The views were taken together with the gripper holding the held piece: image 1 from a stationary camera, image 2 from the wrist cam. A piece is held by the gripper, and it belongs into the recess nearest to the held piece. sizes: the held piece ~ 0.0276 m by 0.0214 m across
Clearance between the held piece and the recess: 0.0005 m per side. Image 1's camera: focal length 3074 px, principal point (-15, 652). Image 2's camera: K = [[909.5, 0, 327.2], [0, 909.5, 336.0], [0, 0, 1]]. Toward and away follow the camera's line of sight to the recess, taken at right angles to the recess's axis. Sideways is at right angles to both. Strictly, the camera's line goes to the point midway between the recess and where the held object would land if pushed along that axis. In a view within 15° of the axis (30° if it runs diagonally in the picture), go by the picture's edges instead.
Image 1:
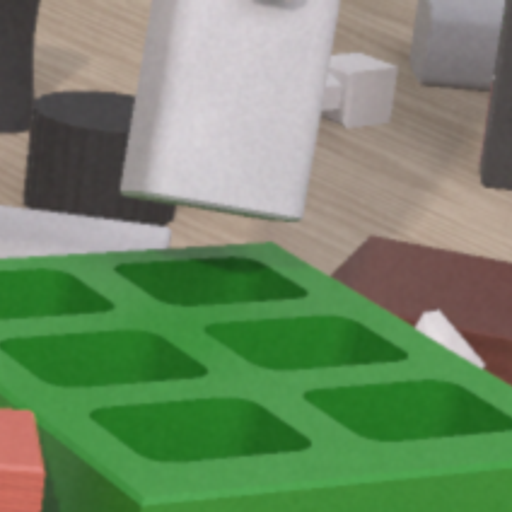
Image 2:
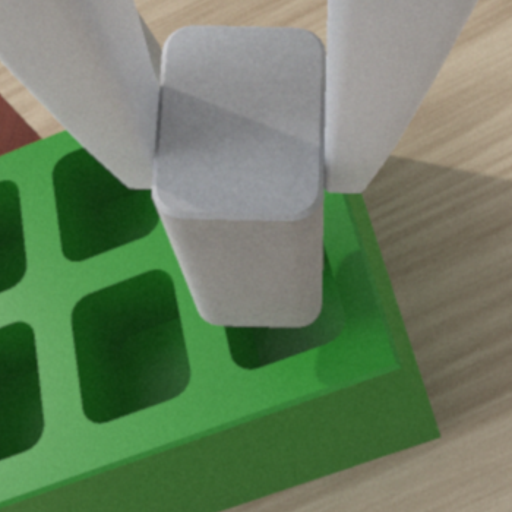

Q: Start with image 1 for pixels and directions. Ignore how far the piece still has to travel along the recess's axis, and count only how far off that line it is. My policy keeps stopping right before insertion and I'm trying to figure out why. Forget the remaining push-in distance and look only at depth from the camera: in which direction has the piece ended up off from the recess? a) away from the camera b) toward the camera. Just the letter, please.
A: a
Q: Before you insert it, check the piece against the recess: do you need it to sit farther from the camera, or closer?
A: Closer
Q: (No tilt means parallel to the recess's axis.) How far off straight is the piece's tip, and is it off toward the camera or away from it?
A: 18°, toward the camera
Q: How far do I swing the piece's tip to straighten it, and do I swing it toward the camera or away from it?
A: 18°, away from the camera
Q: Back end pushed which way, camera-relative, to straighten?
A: Toward the camera.
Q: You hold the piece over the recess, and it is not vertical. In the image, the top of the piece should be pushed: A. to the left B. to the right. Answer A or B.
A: A
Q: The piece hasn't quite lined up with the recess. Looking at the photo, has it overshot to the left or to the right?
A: It has overshot to the left.
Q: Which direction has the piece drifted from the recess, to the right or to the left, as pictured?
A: It has drifted to the left.
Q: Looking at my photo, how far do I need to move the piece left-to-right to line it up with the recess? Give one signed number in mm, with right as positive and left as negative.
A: +2 mm
